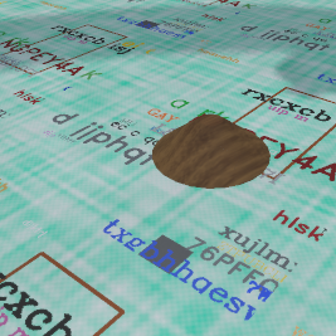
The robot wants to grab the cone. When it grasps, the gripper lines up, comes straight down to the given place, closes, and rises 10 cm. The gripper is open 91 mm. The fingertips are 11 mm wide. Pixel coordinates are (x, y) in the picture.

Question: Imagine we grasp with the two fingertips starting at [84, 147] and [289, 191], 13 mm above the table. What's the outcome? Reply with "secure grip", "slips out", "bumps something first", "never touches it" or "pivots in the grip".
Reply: never touches it
